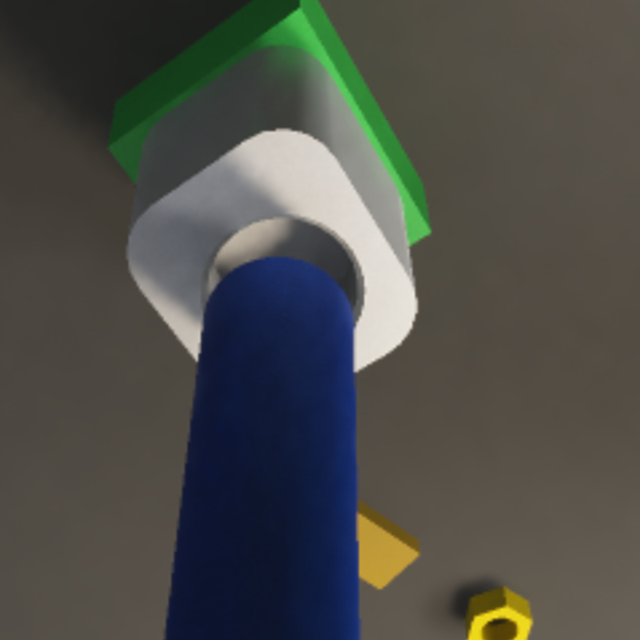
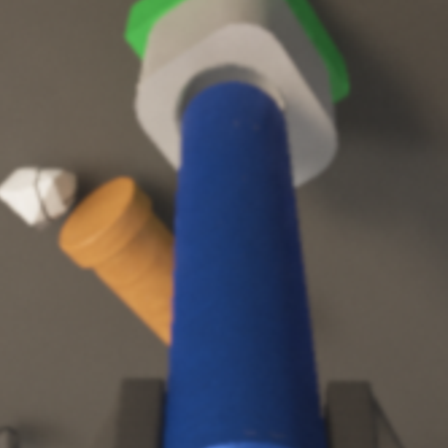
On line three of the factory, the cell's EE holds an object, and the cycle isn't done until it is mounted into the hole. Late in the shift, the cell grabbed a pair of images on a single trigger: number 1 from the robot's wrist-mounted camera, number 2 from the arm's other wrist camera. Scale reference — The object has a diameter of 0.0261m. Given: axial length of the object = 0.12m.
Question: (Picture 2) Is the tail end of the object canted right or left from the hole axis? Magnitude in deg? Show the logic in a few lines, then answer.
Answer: Tip at (234, 132)
50 mm back along its center line: (238, 247)
If it were straight, that would be at (230, 251)
The difference has a component of 7.8 px right
At about 4.86 px/mm, that's 7.8 / 4.86 = 1.6 mm
Its tail end leans asin(1.6 / 50) = 2° that way, so its tip points left
Answer: right, 2 degrees

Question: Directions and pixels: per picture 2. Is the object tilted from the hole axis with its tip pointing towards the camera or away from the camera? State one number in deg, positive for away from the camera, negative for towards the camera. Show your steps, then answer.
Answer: If it were straight, the object would be seen about 28° from end-on
It's seen about 27° from end-on
Its tail end leans 28 - 27 = 1° towards the camera, so its tip points away from the camera
Answer: 1

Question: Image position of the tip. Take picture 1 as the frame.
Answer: (278, 328)

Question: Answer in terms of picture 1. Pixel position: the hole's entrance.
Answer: (282, 295)

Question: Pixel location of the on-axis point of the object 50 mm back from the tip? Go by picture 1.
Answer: (268, 513)

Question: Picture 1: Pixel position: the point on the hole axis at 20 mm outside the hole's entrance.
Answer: (283, 357)

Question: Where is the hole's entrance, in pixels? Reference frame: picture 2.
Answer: (231, 118)

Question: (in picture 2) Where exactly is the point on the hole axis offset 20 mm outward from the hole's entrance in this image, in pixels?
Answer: (230, 158)

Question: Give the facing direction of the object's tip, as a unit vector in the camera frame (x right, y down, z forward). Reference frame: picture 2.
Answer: [-0.04, -0.69, 0.73]

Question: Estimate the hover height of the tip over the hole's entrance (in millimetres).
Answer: 9.4 mm

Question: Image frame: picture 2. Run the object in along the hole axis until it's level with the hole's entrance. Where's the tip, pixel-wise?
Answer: (234, 114)

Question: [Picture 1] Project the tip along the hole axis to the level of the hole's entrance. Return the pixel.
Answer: (278, 300)

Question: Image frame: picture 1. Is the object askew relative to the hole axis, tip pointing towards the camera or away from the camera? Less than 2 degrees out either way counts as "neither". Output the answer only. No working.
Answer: neither

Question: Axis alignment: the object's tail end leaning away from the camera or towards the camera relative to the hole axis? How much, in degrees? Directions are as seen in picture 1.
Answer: away, 1 degree
